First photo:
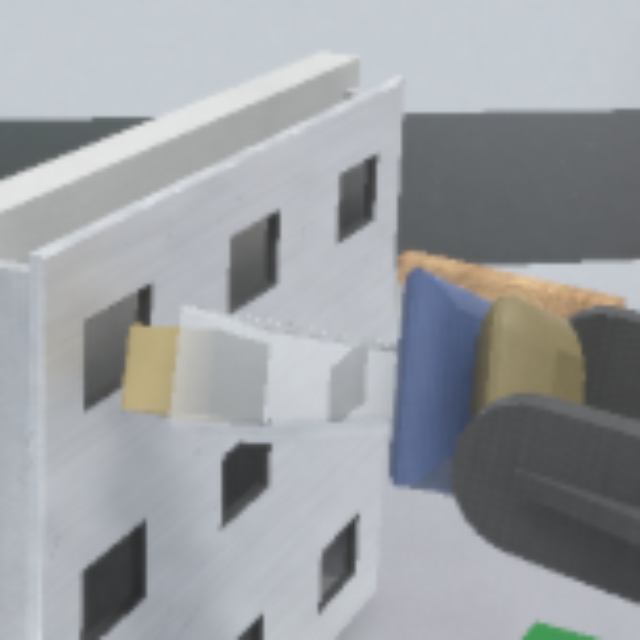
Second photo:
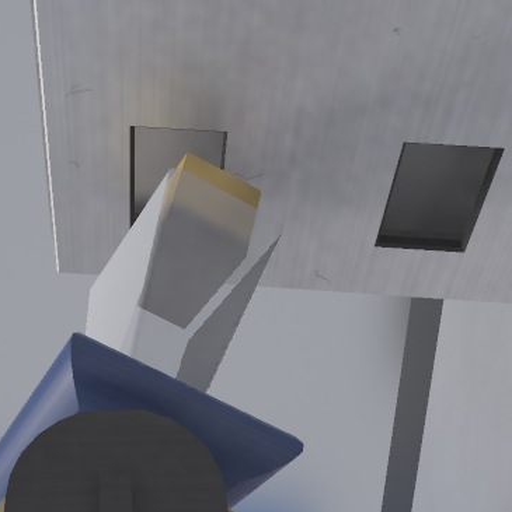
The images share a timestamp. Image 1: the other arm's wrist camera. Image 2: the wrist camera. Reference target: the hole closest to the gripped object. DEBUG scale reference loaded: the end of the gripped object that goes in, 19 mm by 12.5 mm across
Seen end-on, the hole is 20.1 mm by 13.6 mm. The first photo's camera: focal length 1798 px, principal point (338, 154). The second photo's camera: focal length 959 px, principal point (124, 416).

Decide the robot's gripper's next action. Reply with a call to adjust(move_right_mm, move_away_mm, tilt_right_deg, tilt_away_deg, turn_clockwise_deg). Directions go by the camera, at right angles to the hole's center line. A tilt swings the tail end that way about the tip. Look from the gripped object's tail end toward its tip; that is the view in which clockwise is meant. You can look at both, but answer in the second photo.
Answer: adjust(-3.5, 0.4, 8, 0, -25)
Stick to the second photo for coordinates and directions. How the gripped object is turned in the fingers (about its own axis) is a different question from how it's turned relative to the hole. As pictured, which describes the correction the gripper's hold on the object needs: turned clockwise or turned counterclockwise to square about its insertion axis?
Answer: It needs to be turned counterclockwise.
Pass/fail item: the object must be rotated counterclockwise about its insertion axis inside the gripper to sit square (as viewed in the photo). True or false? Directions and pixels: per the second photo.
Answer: True
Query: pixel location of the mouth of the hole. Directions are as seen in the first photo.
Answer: (118, 345)
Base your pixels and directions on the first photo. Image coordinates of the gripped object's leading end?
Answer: (153, 373)
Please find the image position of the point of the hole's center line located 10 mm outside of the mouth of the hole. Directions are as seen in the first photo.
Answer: (176, 357)
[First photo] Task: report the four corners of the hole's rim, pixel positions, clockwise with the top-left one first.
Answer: (85, 323), (150, 285), (148, 366), (84, 409)
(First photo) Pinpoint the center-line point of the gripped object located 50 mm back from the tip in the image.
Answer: (463, 391)
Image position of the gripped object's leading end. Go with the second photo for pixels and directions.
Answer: (195, 209)
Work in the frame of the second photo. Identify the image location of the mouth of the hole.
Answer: (175, 184)
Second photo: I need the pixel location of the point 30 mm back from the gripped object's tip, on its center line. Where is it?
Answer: (153, 354)
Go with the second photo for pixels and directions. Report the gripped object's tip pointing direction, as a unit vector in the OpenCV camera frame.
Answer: [0.23, -0.79, 0.57]
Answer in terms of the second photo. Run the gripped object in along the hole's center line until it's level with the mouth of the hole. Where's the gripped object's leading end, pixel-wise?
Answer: (198, 183)
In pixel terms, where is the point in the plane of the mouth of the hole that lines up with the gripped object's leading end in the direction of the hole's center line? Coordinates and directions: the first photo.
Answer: (119, 366)
